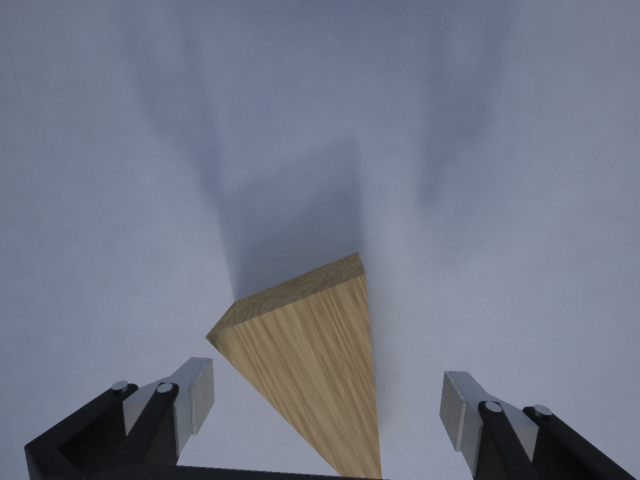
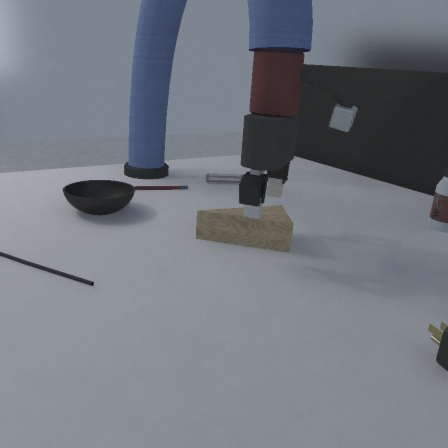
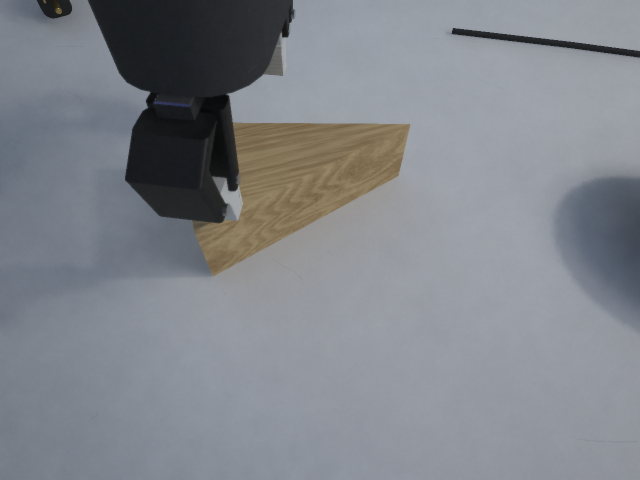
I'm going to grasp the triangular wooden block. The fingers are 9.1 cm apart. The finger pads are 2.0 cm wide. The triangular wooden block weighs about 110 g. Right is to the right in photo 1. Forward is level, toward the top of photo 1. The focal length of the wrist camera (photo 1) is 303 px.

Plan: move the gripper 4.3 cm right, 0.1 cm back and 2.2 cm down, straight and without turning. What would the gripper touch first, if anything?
The triangular wooden block
